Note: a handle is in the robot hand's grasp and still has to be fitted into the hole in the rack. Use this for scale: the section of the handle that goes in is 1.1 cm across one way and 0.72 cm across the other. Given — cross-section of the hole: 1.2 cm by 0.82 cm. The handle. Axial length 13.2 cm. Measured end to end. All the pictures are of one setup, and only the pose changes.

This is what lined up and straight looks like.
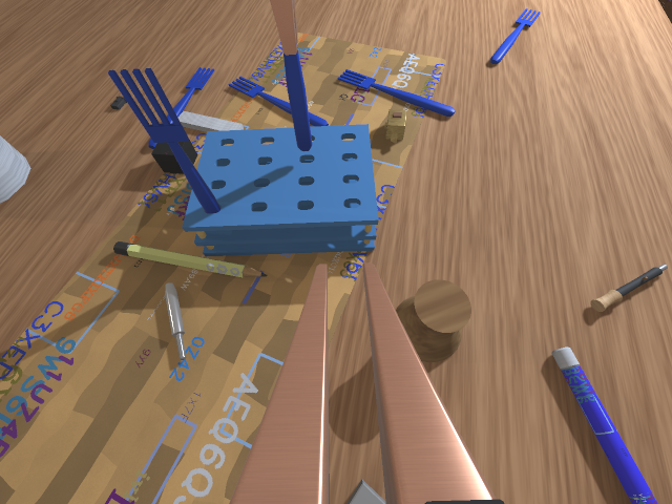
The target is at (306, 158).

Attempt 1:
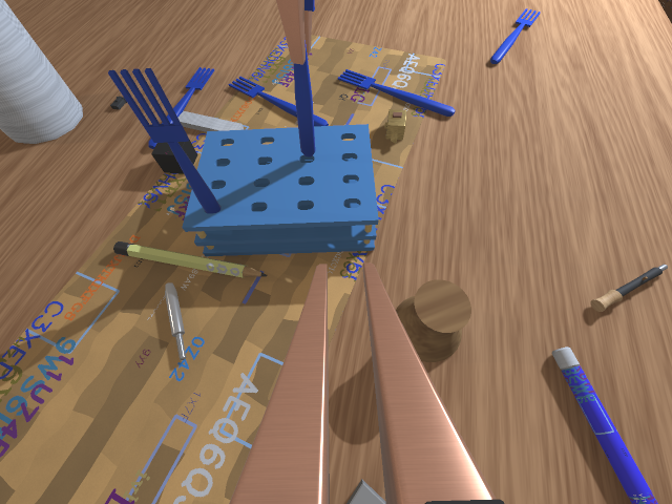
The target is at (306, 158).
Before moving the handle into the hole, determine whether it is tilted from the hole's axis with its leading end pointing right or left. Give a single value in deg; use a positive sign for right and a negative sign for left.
-3

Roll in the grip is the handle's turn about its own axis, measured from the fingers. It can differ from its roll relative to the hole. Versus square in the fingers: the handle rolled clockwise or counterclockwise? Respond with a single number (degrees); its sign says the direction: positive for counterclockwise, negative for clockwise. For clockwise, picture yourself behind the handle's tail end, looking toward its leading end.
0

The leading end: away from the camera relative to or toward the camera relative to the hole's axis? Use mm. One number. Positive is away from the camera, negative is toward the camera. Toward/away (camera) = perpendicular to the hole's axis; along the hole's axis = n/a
+0.3

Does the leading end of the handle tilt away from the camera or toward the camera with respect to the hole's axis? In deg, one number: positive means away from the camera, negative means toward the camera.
0
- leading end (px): (308, 154)
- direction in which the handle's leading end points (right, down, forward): [0.00, 0.50, 0.86]

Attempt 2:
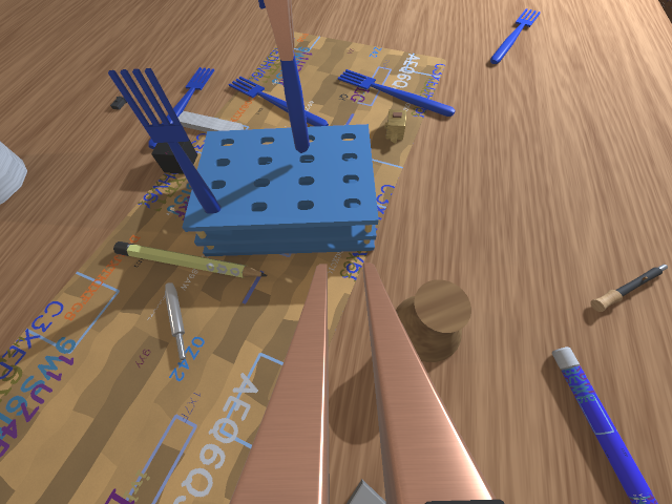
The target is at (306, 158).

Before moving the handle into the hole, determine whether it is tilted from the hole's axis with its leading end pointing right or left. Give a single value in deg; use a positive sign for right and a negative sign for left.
0

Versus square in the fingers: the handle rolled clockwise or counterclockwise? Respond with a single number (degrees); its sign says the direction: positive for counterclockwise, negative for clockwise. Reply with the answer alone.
+28

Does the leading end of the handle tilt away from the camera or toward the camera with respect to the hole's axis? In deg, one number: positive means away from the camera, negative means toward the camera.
+2
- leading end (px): (303, 150)
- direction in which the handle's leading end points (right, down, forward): [0.04, 0.46, 0.89]

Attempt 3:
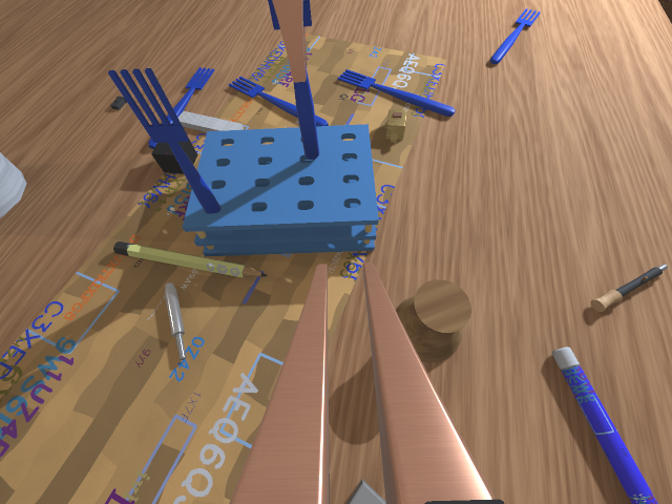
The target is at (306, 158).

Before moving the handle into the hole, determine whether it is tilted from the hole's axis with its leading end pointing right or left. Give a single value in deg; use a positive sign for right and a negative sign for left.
+1

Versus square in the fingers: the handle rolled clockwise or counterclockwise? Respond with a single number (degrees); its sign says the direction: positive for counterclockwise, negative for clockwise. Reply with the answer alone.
+5

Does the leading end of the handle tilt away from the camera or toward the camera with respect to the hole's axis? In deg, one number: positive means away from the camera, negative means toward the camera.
+6
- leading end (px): (312, 157)
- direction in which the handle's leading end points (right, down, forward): [0.04, 0.40, 0.92]

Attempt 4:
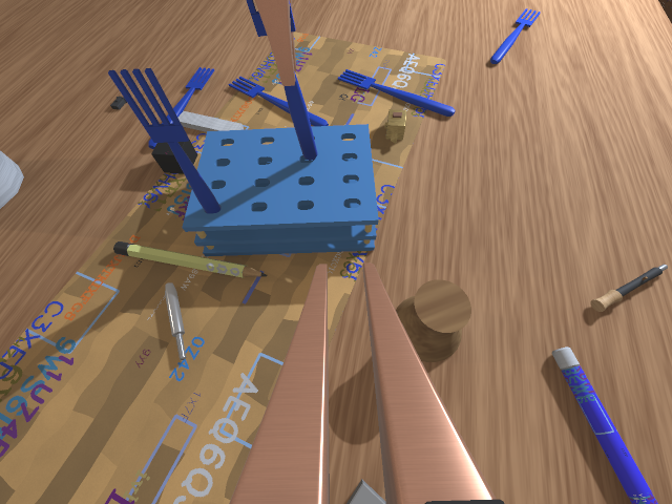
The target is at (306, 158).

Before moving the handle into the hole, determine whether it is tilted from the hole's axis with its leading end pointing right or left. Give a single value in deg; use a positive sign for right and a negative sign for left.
+5

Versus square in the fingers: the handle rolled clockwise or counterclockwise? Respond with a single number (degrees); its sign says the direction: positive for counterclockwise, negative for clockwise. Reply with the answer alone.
0

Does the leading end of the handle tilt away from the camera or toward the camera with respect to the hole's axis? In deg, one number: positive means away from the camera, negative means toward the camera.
+7
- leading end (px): (311, 158)
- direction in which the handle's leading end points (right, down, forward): [0.11, 0.37, 0.92]

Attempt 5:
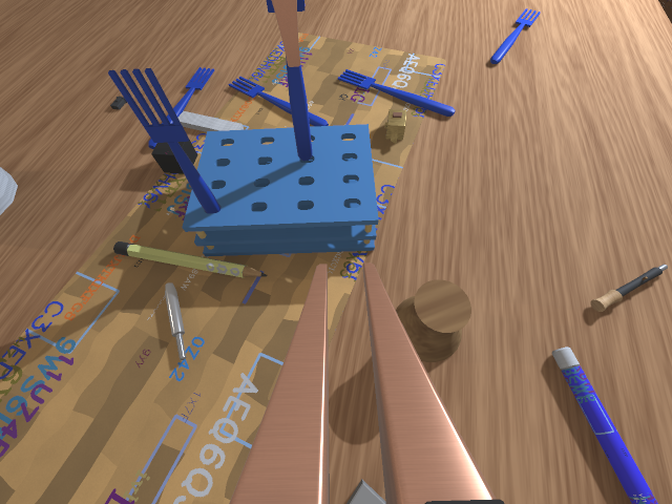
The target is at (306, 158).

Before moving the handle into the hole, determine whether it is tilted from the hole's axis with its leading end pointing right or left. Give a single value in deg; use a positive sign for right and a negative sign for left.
-1

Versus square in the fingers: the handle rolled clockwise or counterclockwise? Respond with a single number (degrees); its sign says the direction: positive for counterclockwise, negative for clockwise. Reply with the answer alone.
-4

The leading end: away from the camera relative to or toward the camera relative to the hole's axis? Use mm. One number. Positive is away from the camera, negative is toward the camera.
-1.8

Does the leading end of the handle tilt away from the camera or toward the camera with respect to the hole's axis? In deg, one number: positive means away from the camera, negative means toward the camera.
-3
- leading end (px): (305, 158)
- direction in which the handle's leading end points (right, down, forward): [0.03, 0.54, 0.84]

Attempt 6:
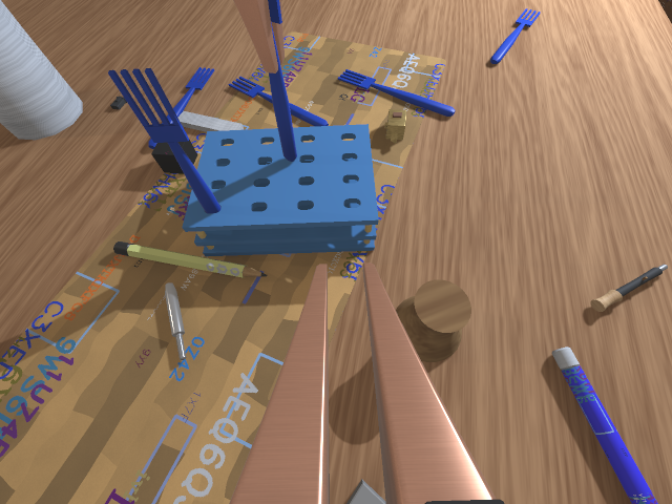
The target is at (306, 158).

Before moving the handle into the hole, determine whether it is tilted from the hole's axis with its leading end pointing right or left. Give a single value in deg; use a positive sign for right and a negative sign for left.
-1

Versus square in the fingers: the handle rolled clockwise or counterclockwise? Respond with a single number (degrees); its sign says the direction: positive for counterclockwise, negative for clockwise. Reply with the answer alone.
-11

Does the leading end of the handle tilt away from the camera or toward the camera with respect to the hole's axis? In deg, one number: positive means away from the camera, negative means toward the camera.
0
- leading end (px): (290, 159)
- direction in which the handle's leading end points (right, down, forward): [0.02, 0.49, 0.87]

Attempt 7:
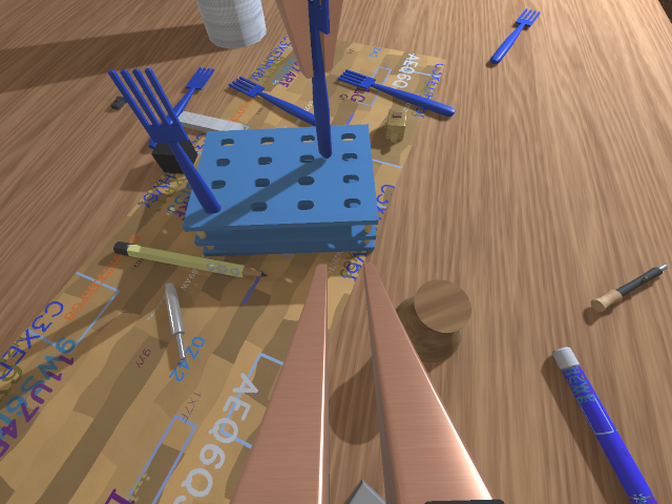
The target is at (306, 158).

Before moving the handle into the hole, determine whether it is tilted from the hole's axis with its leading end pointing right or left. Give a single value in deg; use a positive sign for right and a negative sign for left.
+1

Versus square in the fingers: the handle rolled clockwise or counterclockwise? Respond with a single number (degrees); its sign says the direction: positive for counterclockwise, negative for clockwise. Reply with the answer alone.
+20

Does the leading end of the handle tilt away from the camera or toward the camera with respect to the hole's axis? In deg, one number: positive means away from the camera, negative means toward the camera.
+7
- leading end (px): (325, 155)
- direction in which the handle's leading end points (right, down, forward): [0.04, 0.38, 0.93]
